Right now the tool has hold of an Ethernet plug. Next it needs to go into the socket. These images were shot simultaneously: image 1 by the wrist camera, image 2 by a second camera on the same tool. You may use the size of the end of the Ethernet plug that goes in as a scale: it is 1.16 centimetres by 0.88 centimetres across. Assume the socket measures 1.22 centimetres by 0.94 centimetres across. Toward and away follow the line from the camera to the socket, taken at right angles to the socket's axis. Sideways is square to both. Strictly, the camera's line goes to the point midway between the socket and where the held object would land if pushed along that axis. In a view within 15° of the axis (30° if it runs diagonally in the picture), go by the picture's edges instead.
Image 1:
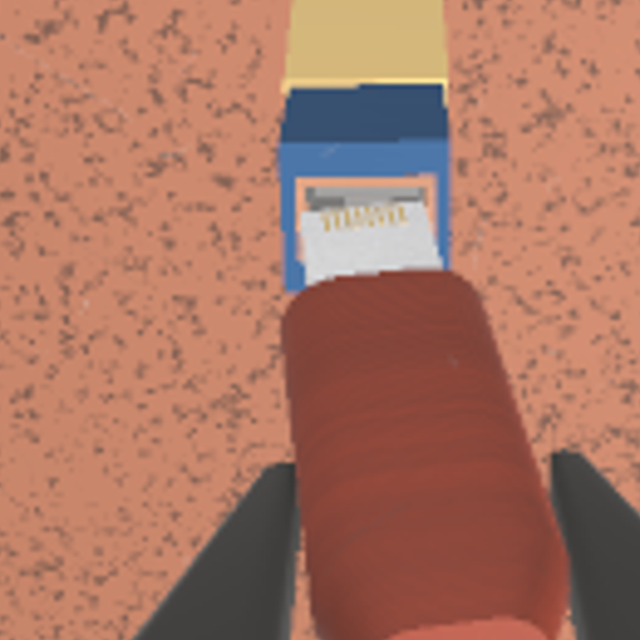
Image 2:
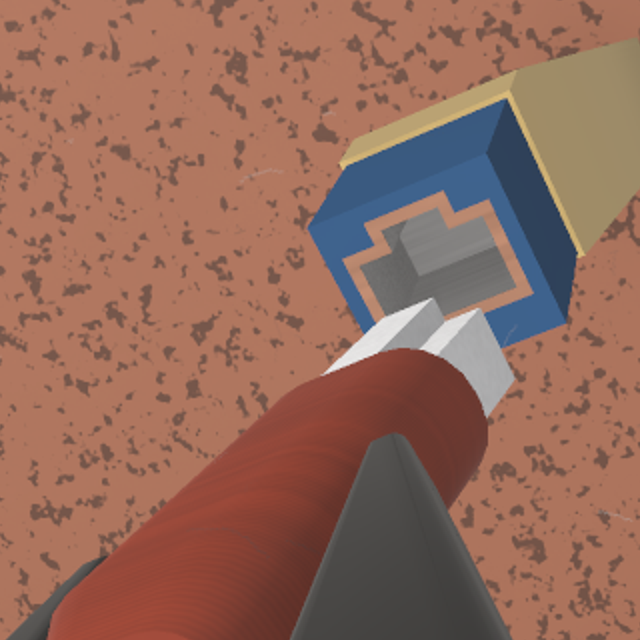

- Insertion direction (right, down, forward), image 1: [-0.01, -0.41, 0.91]
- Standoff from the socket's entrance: 12.4 mm
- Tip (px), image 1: [362, 235]
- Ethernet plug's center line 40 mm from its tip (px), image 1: [426, 521]
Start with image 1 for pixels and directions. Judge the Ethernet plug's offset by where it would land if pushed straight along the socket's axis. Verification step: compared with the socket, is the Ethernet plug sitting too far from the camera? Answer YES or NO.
NO
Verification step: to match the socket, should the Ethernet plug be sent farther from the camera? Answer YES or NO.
YES
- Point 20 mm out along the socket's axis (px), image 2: [404, 367]
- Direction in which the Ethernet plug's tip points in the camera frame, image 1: [-0.13, -0.52, 0.85]
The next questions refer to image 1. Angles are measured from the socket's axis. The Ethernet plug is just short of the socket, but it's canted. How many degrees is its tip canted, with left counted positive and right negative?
+7°
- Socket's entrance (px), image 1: [366, 219]
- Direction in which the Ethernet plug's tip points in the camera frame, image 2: [0.19, -0.41, 0.89]
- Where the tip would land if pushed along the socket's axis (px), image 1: [364, 186]
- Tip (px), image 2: [438, 366]
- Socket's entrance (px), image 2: [438, 276]
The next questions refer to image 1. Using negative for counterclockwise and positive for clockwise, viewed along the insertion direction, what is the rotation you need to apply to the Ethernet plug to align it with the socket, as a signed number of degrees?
+2°
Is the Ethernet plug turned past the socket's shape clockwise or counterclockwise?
counterclockwise
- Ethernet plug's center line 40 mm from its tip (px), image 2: [242, 588]
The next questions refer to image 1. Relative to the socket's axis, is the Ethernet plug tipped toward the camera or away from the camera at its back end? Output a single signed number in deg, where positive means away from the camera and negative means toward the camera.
7
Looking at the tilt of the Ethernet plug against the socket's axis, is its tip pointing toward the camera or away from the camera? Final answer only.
Toward
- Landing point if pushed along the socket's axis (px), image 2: [456, 310]
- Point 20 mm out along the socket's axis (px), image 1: [363, 305]
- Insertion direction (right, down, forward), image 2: [0.03, -0.48, 0.88]
